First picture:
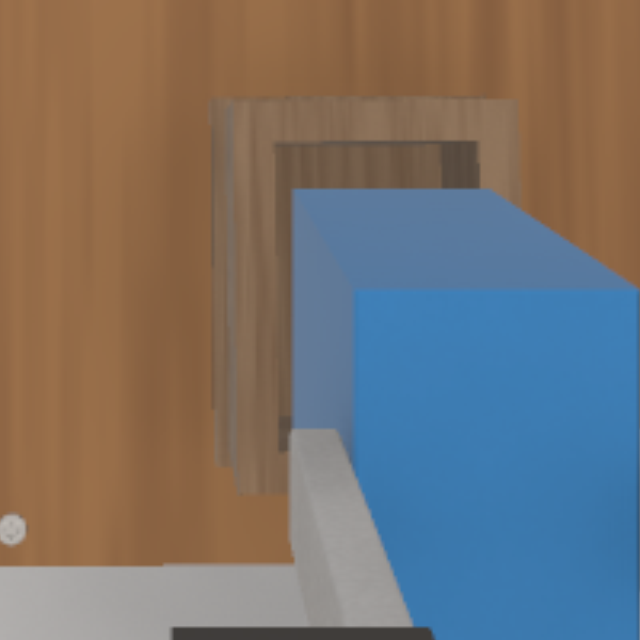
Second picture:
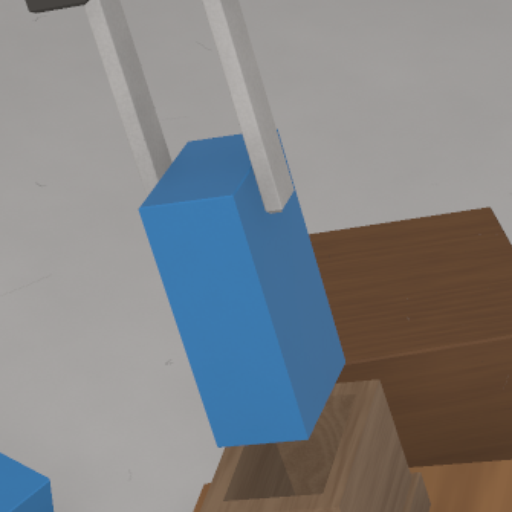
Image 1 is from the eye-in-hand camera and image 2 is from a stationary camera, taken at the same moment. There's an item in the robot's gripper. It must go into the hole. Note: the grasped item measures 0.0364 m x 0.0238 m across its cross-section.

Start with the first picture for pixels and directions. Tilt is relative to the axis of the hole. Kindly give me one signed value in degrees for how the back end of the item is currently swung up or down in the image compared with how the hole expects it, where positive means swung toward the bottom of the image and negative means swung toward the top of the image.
+7°

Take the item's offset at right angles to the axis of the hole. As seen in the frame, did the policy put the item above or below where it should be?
Below
